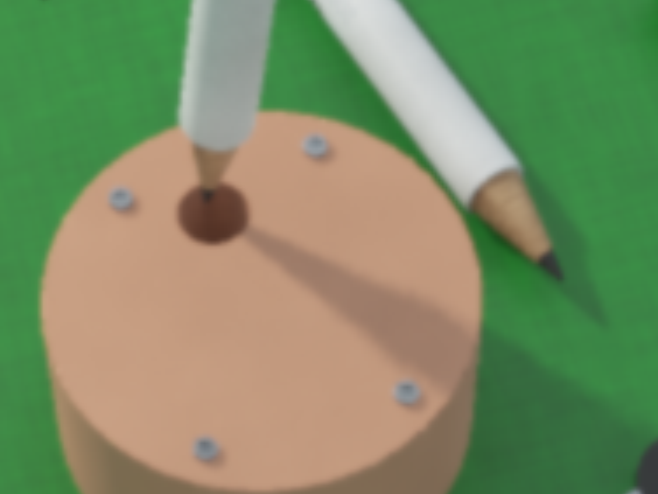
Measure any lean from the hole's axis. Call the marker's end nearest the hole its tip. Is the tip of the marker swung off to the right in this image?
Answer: No.
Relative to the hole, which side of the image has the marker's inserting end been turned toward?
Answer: Left
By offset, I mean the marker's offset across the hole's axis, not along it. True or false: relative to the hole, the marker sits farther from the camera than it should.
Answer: True
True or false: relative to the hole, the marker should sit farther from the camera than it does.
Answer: False
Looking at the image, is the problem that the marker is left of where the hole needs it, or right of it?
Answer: It's left of it.
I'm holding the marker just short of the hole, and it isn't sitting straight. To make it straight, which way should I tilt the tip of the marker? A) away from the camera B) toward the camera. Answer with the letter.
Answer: A
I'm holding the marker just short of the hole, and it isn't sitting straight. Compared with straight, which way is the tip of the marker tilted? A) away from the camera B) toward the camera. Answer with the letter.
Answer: B
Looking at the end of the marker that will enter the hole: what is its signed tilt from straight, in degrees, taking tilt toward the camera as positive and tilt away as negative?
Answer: 2°
